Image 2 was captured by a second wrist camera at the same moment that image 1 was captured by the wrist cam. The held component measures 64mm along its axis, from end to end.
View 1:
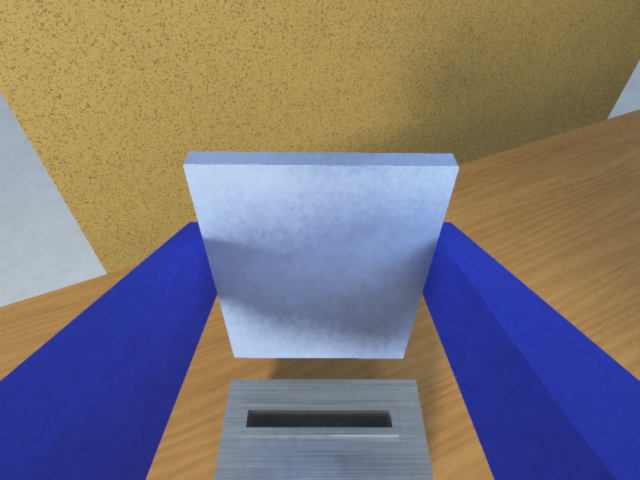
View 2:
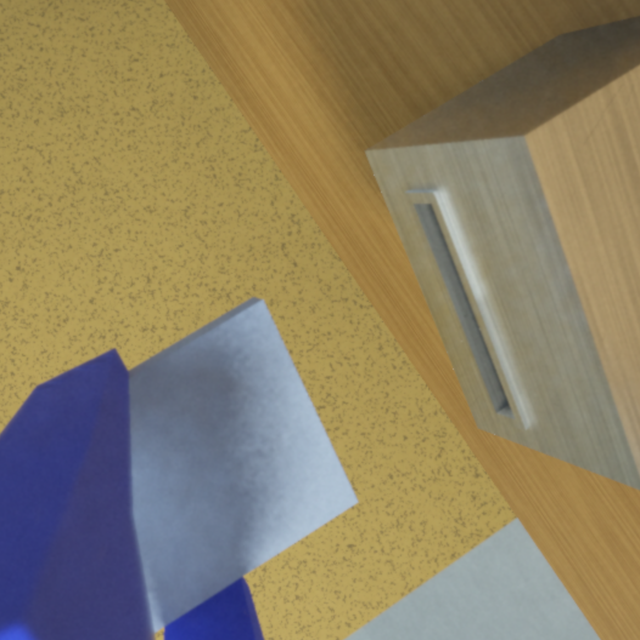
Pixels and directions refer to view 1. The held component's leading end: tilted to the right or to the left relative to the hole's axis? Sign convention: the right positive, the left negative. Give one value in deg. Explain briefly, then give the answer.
Leading end at (318, 351)
50 mm back along its center line: (320, 219)
If it were straight, that would be at (318, 224)
The difference has a component of 2.3 px to the right
At about 4.97 px/mm, that's 2.3 / 4.97 = 0.5 mm
Its back end leans asin(0.5 / 50) = 1° that way, so its leading end points to the left
So: -1
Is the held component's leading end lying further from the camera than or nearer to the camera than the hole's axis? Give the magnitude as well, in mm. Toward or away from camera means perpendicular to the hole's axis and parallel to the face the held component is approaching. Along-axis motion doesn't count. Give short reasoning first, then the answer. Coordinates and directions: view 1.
View 1: leading end at (318, 351), hole at (319, 418)
View 2: leading end at (308, 402), hole at (465, 315)
Let g be the gap along the axis, d the offset away from view 1's camera, and s the offset to the right in view 1
s ≈ 0.0 mm
In view 1 it looks 17.8 mm out along the axis: 0.35 g + 0.93 d = 17.8
In view 2 it looks 33.7 mm out along the axis: 0.89 g + 0.42 d - 0.2 s = 33.7
Solving: g = 35.1 mm, d = 5.9 mm
So: 5.9 mm further
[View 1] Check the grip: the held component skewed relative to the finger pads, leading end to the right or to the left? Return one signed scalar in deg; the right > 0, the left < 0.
-1
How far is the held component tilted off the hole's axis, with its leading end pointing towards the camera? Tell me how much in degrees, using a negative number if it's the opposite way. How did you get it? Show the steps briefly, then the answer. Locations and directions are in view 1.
If it were straight, the held component would be seen about 29° from end-on
It's seen about 31° from end-on
Its back end leans 31 - 29 = 2° further from the camera, so its leading end points nearer to the camera
So: 2
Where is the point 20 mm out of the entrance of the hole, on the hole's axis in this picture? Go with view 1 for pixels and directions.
(319, 393)
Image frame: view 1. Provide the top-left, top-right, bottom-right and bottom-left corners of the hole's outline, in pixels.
(248, 409), (390, 409), (392, 427), (245, 427)
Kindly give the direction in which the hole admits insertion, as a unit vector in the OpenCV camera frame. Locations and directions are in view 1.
[0.00, 0.71, 0.71]
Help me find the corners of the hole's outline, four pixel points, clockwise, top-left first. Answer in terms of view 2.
(413, 203), (431, 203), (515, 419), (496, 413)
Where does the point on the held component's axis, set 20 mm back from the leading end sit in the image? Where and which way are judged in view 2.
(223, 454)
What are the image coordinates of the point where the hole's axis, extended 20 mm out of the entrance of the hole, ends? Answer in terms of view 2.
(385, 367)
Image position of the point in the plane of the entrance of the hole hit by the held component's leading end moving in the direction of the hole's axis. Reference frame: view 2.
(448, 311)
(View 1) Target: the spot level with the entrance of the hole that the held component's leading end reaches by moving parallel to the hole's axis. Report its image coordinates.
(319, 402)
